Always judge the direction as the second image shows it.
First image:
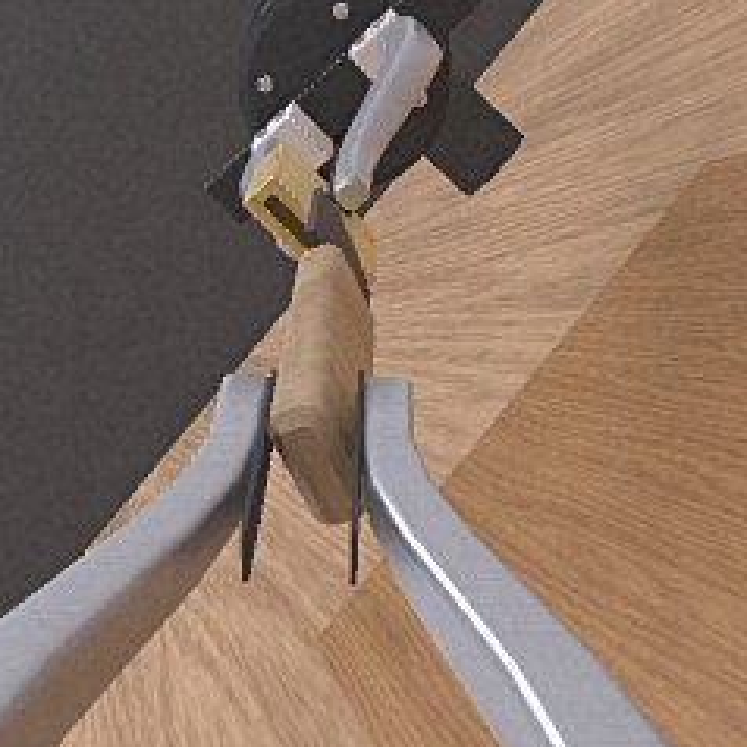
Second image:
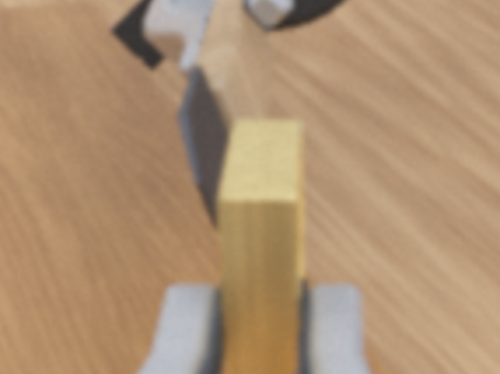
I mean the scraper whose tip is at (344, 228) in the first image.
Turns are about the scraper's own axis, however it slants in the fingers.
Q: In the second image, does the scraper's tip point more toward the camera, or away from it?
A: Toward
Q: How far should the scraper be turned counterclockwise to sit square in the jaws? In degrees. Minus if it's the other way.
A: +24
